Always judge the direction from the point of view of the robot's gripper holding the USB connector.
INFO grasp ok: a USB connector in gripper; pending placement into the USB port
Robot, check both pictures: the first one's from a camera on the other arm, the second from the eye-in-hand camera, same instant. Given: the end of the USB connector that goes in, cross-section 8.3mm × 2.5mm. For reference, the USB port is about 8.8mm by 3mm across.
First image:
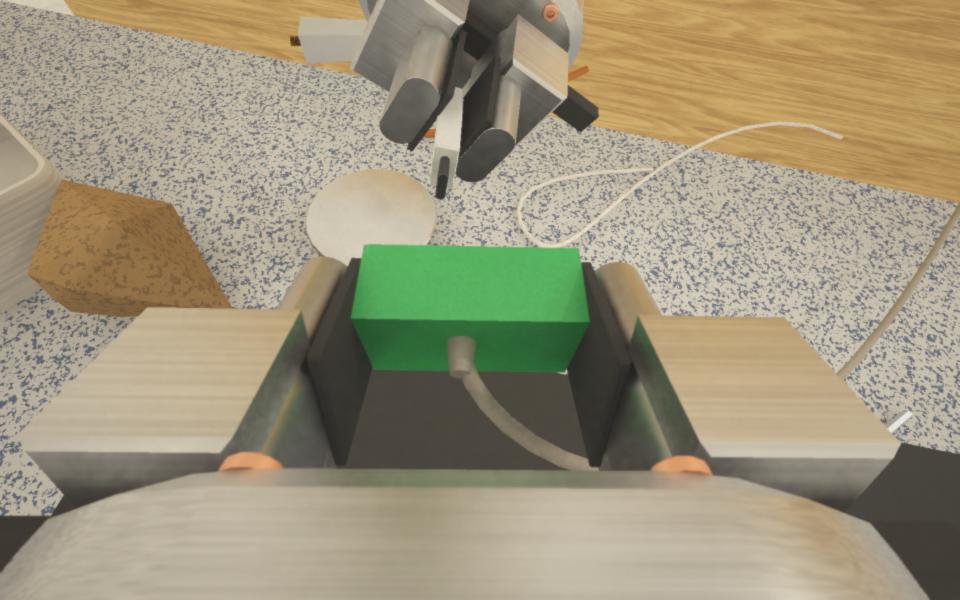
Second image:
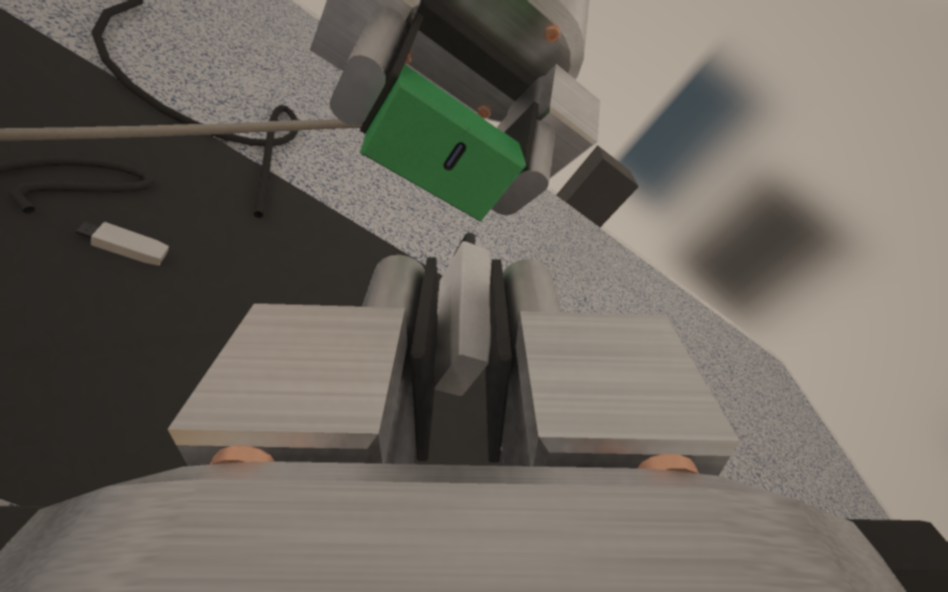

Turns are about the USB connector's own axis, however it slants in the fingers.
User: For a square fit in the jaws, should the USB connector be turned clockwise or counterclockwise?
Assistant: counterclockwise
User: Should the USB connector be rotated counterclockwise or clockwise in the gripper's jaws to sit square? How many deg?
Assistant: 23° counterclockwise
